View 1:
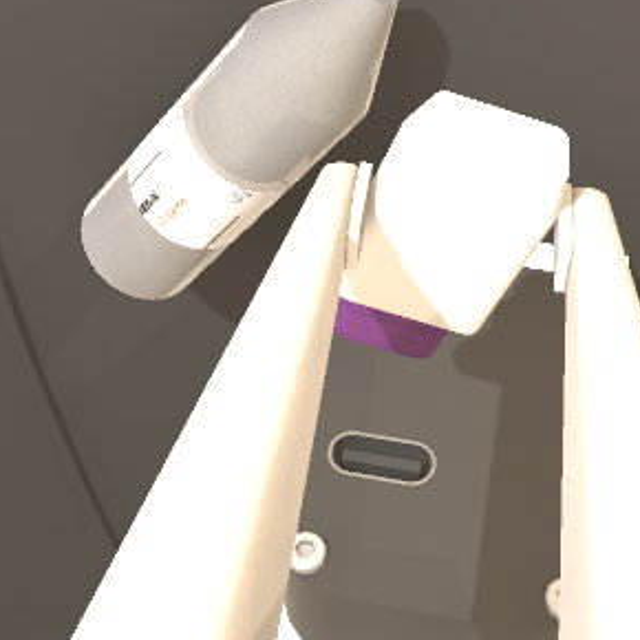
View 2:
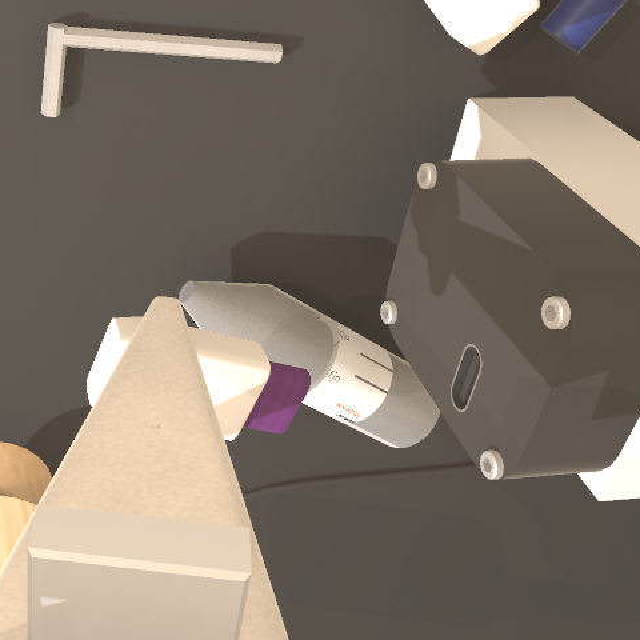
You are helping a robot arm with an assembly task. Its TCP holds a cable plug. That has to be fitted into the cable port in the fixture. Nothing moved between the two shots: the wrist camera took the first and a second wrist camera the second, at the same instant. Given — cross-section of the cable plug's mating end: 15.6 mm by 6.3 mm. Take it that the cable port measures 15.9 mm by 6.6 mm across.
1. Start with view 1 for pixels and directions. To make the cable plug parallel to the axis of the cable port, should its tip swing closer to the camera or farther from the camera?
closer

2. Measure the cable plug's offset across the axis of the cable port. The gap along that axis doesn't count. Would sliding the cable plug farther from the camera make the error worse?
No

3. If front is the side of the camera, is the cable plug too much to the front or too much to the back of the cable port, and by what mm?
Too much to the front, 5 mm.

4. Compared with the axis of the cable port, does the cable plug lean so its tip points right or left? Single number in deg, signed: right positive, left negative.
-18

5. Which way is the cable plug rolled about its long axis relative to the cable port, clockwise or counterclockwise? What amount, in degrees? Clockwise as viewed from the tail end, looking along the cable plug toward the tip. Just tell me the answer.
4° counterclockwise

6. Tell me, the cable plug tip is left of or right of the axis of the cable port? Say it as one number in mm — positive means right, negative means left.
0
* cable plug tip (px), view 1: (381, 329)
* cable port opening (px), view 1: (381, 458)
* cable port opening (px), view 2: (465, 378)
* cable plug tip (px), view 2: (292, 401)
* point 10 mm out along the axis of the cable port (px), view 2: (422, 381)
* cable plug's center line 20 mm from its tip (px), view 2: (206, 383)
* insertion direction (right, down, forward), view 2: [0.99, -0.05, 0.13]
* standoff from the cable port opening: 41 mm
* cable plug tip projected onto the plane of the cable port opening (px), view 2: (476, 389)
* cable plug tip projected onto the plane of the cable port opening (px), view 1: (380, 484)

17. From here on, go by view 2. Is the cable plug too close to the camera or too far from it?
Too close

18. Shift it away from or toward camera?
Away

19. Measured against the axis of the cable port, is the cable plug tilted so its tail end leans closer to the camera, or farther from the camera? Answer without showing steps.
closer

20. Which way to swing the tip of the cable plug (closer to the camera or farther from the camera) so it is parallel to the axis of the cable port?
closer
